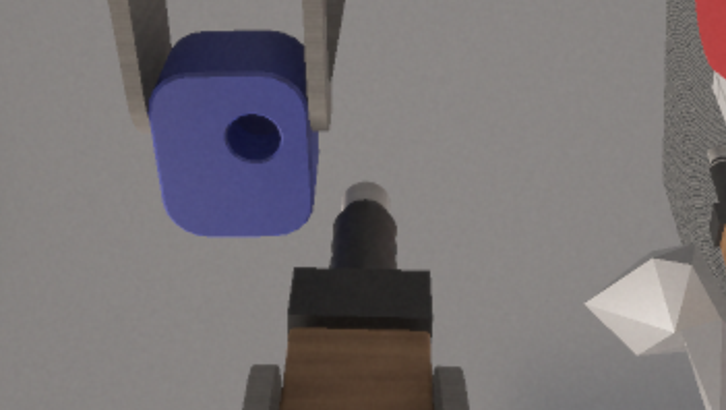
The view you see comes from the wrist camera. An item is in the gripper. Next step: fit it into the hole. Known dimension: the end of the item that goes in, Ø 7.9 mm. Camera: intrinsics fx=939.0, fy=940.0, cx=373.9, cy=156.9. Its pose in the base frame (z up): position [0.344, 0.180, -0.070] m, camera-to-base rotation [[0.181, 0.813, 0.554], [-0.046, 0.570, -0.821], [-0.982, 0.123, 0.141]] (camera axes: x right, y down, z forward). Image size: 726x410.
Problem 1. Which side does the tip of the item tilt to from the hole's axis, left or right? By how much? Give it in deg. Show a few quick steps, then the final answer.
Tip at [366, 200]
30 mm back along its center line: [361, 321]
If it were straight, that would be at [364, 323]
The difference has a component of 3.1 px left
At about 7.21 px/mm, that's 3.1 / 7.21 = 0.4 mm
Its back end leans asin(0.4 / 30) = 1° that way, so its tip points right
Answer: Right, 1 deg

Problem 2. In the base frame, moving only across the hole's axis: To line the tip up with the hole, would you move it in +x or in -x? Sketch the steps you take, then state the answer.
Move right ≈ -19.3 mm, along [0.30, -0.04, -0.95]
Move away from the camera ≈ -8.6 mm, along [0.95, 0.06, 0.30]
x: -19.3 × 0.3 + -8.6 × 0.95 = -14.0 mm
Answer: -x

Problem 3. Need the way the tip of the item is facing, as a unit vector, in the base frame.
[0.06, -1.00, 0.04]

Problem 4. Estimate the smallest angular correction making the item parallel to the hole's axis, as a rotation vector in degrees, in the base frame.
[-1, 0, -1]

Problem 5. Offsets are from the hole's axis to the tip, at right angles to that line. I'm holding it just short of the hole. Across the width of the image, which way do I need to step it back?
To the left.

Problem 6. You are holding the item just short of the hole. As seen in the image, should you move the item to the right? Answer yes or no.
No

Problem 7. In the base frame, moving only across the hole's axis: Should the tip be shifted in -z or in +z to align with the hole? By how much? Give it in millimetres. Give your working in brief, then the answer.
Move right ≈ -19.3 mm, along [0.30, -0.04, -0.95]
Move away from the camera ≈ -8.6 mm, along [0.95, 0.06, 0.30]
z: -19.3 × -0.95 + -8.6 × 0.3 = 15.8 mm
Answer: +z, 15.8 mm

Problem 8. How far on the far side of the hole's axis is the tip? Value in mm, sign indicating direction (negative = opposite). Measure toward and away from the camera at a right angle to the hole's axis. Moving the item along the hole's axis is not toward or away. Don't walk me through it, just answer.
8.6

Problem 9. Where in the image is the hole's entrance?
[253, 138]

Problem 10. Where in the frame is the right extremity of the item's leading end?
[389, 203]

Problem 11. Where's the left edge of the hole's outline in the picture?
[226, 135]

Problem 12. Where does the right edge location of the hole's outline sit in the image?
[280, 141]

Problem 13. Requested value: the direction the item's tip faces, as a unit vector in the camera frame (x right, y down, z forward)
[0.02, -0.52, 0.86]

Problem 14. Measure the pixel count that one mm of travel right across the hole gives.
6.3

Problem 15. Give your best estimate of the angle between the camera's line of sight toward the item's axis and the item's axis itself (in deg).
34 deg

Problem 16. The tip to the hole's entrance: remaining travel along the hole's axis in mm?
1.4 mm

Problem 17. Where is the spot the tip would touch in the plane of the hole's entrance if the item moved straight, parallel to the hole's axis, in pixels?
[366, 195]

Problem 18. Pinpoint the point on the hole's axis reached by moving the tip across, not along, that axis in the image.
[252, 143]
